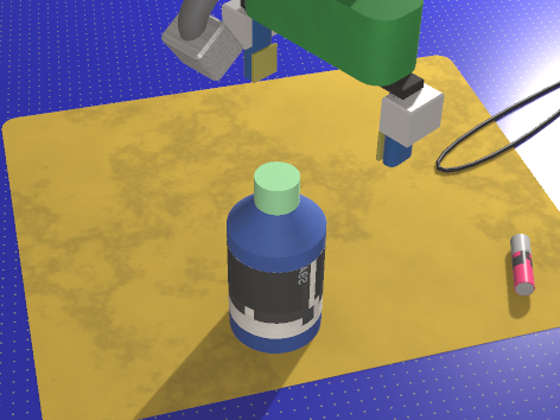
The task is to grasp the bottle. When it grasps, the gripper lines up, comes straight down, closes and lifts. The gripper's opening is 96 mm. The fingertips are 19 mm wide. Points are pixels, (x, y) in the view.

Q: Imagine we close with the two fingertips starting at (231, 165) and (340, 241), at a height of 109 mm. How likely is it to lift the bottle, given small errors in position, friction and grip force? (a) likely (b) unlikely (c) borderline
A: a
